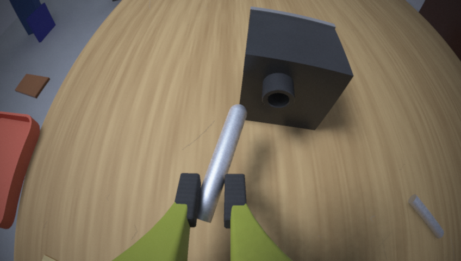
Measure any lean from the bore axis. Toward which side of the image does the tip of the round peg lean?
Right
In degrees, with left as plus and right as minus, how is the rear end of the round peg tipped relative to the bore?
+10.3°
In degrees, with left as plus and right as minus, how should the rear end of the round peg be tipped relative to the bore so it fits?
-10.3°
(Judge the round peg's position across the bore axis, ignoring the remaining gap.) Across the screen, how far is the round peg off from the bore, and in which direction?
18.0 mm to the left
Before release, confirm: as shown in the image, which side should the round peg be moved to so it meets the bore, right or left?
Right
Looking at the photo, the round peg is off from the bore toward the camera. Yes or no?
No
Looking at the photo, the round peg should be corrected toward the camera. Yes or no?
Yes
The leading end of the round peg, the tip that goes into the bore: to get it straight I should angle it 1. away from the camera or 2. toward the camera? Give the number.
1
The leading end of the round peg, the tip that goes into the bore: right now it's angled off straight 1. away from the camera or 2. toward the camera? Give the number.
2
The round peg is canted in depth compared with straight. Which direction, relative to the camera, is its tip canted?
Toward the camera
